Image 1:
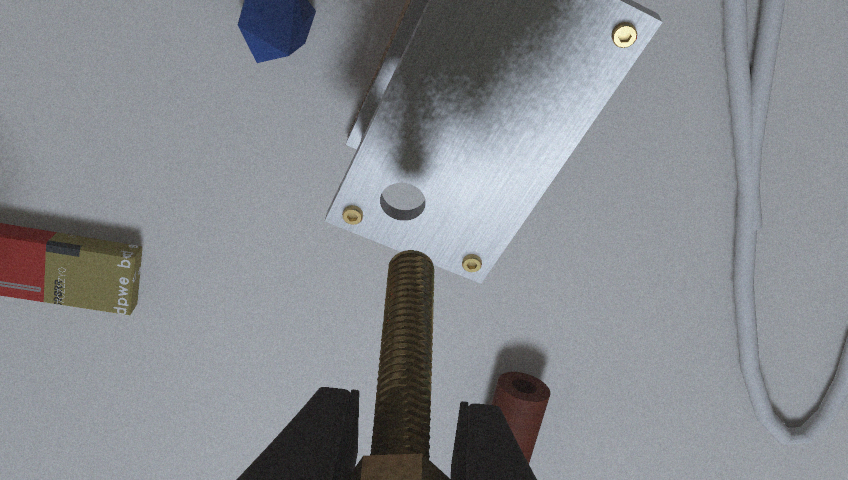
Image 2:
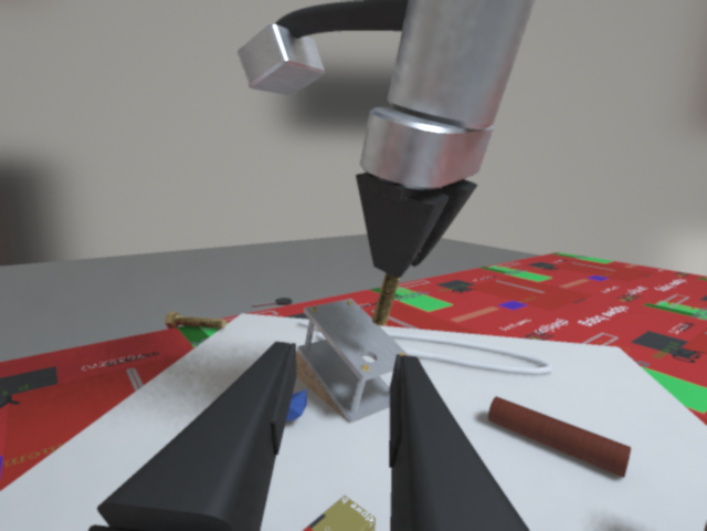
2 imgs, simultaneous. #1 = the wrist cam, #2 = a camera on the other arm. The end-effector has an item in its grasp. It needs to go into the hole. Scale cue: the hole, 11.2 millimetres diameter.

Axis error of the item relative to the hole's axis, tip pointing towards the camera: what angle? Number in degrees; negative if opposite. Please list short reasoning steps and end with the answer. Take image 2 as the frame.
If it were straight, the item would be seen about 57° from end-on
It's seen about 58° from end-on
Its rear end leans 58 - 57 = 1° farther from the camera, so its tip points closer to the camera
=> 1
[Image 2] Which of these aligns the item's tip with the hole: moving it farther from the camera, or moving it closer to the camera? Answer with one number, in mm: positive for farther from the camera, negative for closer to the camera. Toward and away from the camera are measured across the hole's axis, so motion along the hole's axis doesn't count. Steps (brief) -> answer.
Image 2: tip at (378, 322), hole at (368, 356)
Image 1: tip at (411, 266), hole at (402, 202)
Let g be the gap along the axis, d the offset away from image 2's camera, and s the offset to the right in image 2
s ≈ 0.1 mm
In image 2 it looks 22.8 mm out along the axis: 0.78 g + 0.62 d = 22.8
In image 1 it looks 3.8 mm across the axis (right is positive): 0.9 d + 0.44 s = 3.8
Solving: g = 25.9 mm, d = 4.2 mm
=> -4.2
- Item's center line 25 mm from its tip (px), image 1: (406, 351)
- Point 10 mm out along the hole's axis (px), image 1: (399, 226)
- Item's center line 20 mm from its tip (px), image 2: (386, 296)
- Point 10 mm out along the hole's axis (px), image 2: (372, 344)
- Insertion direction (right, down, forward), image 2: [-0.20, 0.87, 0.45]
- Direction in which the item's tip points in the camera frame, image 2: [-0.22, 0.88, 0.42]
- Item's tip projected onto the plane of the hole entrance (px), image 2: (370, 352)
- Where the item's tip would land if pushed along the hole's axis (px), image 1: (419, 198)
